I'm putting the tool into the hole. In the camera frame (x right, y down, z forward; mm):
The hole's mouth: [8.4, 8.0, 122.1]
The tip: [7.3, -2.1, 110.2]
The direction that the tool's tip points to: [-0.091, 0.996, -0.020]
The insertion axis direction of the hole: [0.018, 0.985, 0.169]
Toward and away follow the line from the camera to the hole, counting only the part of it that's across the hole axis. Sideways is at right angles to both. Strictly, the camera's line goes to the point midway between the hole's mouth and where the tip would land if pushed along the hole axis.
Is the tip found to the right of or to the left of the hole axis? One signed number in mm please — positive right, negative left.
0

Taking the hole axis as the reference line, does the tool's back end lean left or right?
right

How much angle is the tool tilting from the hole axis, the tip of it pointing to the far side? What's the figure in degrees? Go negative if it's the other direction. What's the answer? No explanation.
-11.3

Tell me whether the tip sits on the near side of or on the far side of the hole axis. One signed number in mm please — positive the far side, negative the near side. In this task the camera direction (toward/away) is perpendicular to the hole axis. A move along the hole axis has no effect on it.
-10
